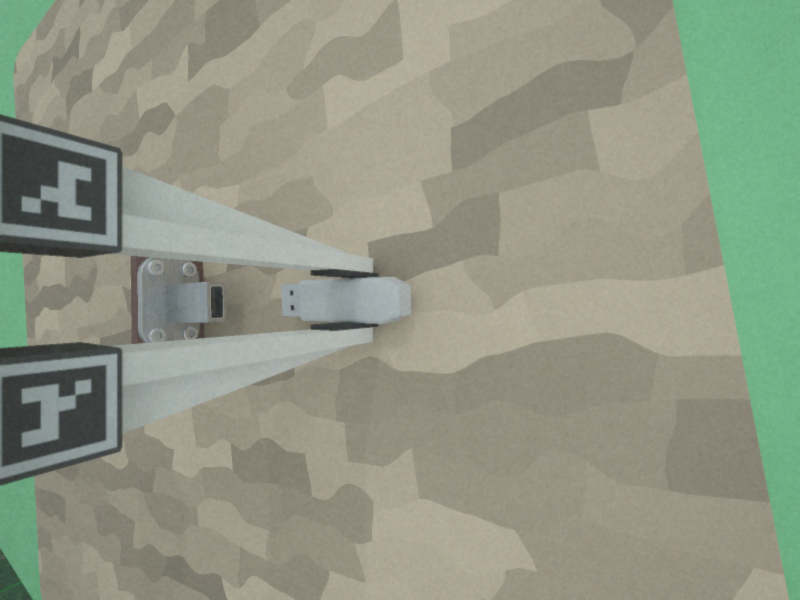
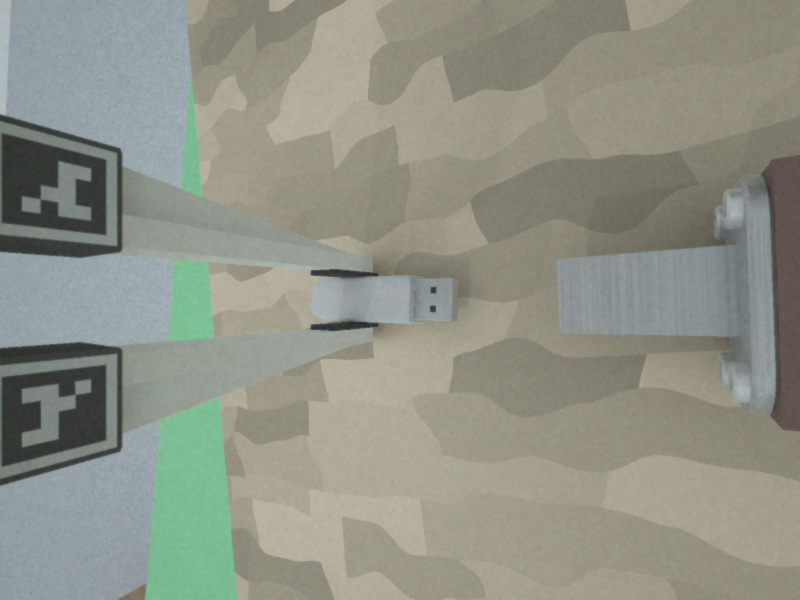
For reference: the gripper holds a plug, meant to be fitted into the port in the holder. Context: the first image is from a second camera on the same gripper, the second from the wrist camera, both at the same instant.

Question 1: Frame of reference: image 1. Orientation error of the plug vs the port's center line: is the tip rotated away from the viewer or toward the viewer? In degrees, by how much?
away, 0.8°

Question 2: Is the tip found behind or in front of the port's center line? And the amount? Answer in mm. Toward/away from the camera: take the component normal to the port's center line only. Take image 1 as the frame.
behind, 8 mm

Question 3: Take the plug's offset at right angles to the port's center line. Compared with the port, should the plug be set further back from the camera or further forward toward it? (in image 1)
Further forward

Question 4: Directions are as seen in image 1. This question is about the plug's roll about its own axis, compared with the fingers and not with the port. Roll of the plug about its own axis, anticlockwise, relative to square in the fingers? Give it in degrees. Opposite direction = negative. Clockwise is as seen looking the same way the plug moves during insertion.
3.3

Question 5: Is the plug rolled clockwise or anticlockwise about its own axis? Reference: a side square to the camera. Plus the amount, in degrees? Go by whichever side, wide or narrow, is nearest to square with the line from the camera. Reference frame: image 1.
anticlockwise, 3.3°
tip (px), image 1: [286, 300]
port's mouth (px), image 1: [216, 302]
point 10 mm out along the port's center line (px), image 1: [232, 301]
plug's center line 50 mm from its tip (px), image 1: [398, 300]
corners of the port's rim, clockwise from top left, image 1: [210, 285], [222, 286], [223, 317], [211, 318]
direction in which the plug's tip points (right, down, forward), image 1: [-0.84, 0.00, 0.54]
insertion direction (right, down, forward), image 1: [-0.85, 0.03, 0.53]
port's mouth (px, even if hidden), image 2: [562, 296]
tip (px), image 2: [455, 299]
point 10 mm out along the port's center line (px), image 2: [516, 297]
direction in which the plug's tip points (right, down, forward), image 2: [0.84, 0.00, -0.54]
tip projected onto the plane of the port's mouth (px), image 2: [569, 296]
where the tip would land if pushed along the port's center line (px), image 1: [235, 302]
